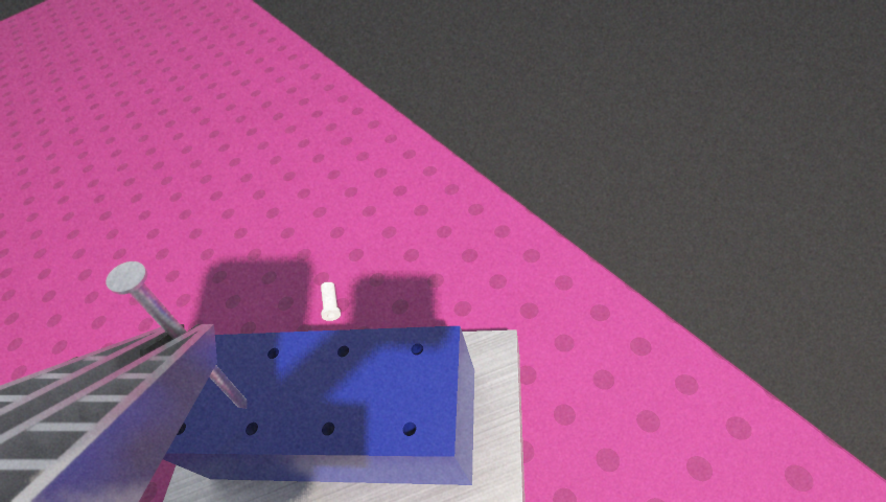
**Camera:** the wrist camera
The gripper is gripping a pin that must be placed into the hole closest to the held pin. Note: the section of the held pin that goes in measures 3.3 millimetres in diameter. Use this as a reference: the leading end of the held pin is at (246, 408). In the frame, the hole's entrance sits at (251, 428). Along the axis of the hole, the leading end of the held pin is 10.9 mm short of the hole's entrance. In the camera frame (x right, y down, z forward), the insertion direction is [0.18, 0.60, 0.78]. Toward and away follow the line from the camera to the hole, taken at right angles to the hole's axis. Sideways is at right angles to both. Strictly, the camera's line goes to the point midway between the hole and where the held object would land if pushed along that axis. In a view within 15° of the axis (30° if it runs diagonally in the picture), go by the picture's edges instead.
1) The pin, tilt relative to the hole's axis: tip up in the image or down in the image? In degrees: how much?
Down, 5 deg
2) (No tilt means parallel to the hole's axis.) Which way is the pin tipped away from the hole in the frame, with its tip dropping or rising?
dropping
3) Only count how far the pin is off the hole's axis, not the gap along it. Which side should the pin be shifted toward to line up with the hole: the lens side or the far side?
the far side
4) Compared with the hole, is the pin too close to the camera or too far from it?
Too close
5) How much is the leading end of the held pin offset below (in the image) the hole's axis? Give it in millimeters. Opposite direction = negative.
-4.2
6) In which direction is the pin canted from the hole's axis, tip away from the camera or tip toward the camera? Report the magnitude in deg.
Away, 9 deg
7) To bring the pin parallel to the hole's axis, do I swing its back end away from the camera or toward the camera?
Away
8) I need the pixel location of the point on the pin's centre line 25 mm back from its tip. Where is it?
(218, 376)
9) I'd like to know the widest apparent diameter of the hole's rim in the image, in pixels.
15 px
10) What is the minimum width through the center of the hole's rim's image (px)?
11 px
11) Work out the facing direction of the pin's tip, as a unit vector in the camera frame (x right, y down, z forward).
[0.00, 0.60, 0.80]
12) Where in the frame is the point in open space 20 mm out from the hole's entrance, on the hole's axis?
(219, 408)
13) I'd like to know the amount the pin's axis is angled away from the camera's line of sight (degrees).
28 deg
